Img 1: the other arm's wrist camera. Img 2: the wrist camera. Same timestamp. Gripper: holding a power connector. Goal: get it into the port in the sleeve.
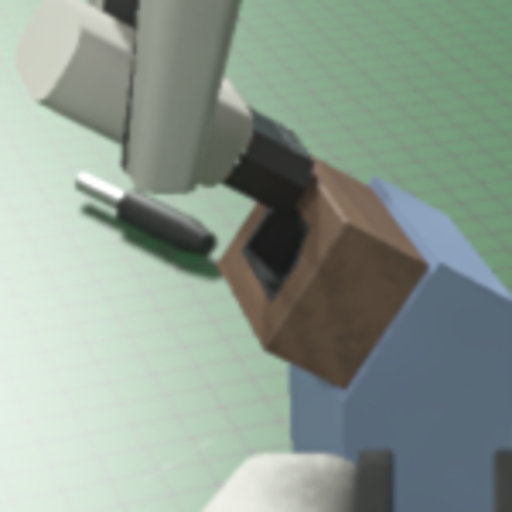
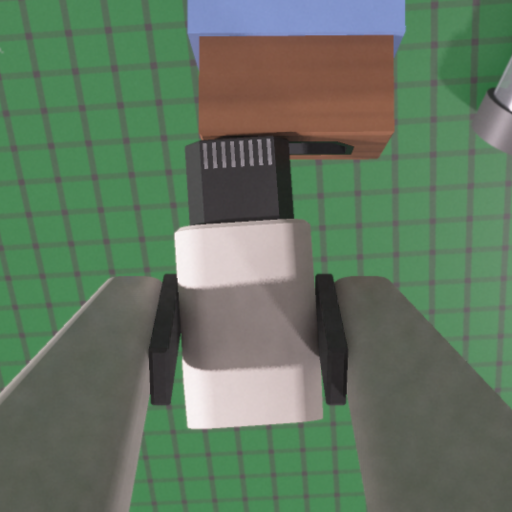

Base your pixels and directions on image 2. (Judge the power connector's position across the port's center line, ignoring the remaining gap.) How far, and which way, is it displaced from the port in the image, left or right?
8.3 mm left
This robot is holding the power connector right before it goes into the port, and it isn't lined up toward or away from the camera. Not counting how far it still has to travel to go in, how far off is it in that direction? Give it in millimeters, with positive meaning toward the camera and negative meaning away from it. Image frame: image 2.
+7.7 mm
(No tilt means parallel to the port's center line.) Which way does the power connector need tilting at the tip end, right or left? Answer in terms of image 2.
Right
